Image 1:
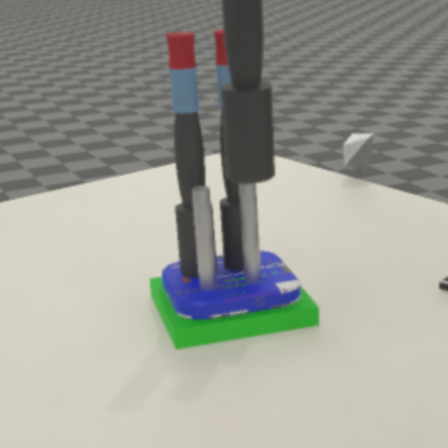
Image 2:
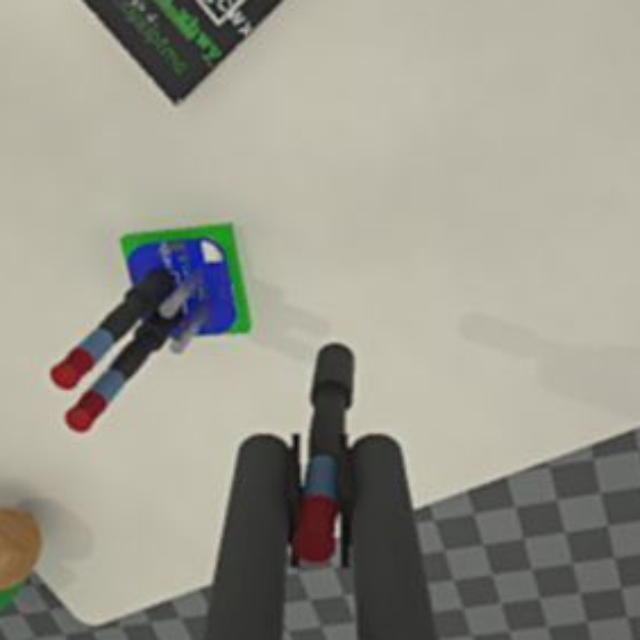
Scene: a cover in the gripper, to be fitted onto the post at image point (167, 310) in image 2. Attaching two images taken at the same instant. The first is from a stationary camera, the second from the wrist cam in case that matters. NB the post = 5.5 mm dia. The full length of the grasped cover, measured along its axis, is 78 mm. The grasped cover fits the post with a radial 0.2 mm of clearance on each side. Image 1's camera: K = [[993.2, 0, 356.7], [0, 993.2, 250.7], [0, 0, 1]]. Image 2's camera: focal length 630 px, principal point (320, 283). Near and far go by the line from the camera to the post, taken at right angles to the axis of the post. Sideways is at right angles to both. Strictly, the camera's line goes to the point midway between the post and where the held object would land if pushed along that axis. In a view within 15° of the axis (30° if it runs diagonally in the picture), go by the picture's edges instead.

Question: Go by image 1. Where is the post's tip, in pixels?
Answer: (247, 182)
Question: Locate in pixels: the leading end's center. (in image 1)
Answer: (250, 176)
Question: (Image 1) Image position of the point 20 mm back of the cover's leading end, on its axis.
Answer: (246, 97)
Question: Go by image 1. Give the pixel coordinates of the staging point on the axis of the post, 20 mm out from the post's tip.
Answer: (243, 120)
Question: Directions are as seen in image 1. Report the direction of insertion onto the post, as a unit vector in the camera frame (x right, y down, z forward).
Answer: [0.02, 0.94, 0.34]
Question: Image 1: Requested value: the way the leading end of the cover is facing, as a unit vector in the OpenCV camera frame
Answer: [0.01, 0.92, 0.39]
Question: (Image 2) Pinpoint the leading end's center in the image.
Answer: (335, 359)
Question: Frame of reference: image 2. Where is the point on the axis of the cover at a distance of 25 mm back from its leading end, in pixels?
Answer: (330, 402)
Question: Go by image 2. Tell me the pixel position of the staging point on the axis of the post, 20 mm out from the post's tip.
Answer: (145, 335)
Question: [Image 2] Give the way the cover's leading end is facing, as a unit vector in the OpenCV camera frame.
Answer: [0.08, -0.36, 0.93]
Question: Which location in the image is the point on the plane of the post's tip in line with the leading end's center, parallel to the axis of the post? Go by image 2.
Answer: (341, 332)
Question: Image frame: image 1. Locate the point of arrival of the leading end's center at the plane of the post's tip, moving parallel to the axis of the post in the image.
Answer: (255, 249)
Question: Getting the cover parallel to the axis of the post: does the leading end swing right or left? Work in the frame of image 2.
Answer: right
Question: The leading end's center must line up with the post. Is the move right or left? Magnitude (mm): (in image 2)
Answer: 57.1 mm left
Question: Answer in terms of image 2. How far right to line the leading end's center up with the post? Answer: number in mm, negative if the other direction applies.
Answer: -57.1
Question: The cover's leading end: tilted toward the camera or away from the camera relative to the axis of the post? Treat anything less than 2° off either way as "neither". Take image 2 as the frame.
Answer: neither
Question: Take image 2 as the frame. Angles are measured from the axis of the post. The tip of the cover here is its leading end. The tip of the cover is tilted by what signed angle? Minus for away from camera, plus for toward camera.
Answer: -2°
